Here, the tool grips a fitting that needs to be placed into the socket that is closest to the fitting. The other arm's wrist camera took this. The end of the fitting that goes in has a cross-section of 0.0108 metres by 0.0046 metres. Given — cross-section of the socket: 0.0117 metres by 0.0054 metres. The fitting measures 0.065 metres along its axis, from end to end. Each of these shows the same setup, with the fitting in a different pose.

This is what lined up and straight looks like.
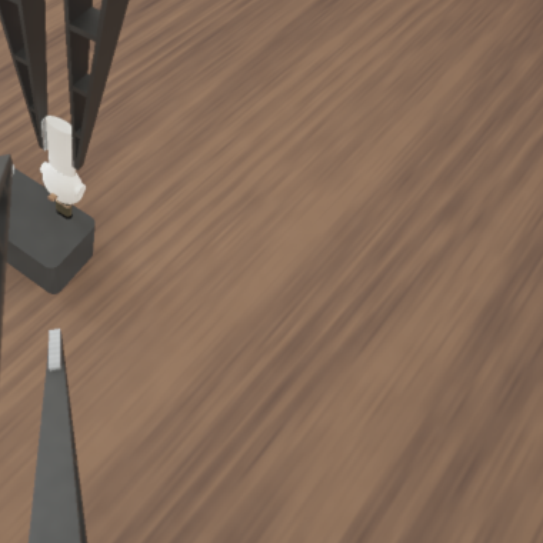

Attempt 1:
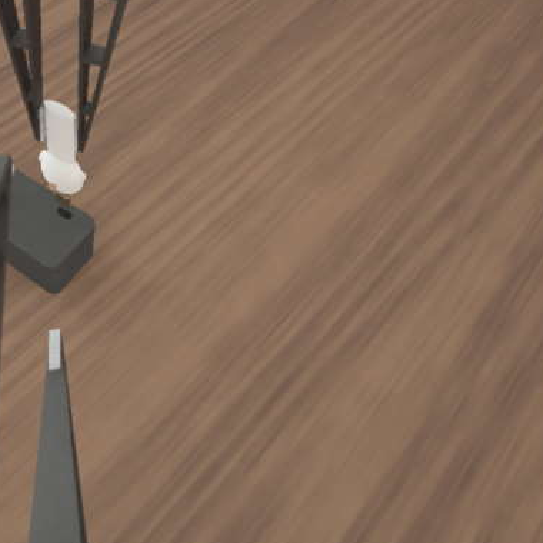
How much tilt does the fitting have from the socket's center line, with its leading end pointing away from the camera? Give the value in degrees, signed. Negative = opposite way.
-0.1
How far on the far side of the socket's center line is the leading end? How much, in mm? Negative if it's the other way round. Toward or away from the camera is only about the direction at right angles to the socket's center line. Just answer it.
0.0
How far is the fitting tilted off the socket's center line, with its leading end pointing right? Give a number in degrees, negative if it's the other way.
0.1
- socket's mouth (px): (64, 213)
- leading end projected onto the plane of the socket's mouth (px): (63, 213)
